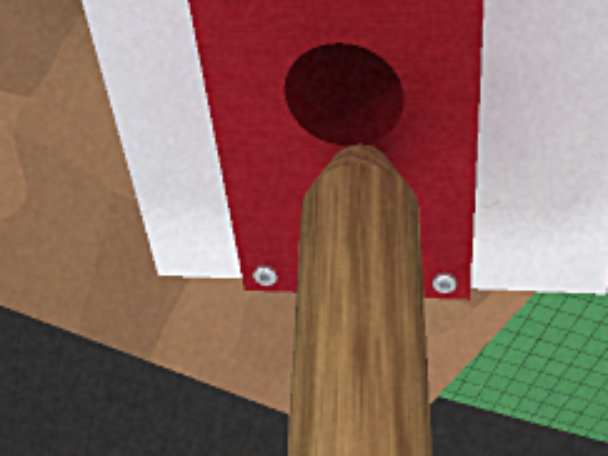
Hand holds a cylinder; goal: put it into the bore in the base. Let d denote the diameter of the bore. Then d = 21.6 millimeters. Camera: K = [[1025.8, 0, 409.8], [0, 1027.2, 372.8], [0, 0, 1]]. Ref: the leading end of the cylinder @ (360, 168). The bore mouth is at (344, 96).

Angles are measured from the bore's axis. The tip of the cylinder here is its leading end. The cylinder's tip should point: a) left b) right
b

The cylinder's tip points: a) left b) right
a

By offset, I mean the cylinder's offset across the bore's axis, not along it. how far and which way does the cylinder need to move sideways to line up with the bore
5.2 mm left

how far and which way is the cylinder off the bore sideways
5.2 mm right

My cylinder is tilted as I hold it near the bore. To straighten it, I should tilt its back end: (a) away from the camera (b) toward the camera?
a

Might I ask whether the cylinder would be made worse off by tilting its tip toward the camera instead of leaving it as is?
No

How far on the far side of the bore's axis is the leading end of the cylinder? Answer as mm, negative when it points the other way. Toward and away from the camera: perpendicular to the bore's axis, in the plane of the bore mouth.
12.7

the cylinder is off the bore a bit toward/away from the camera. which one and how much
away, 12.7 mm
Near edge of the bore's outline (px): (353, 44)
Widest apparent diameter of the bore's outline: 121 px
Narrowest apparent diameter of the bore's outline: 101 px
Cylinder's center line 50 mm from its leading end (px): (360, 371)
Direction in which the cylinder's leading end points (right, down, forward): [-0.03, -0.76, 0.65]
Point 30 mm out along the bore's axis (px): (322, 207)
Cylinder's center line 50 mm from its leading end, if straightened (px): (326, 372)
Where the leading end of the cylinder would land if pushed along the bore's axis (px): (362, 158)
